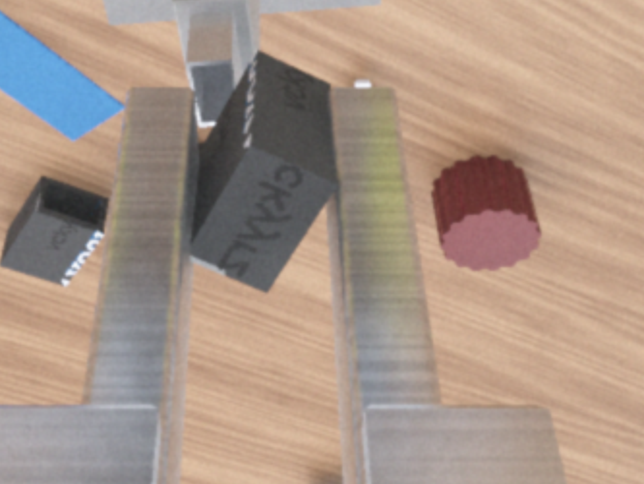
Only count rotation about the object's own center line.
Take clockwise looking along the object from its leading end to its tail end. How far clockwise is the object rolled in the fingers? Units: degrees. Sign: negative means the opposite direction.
-27
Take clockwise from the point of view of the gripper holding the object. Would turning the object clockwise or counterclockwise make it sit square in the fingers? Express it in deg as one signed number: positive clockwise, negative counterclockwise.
-27
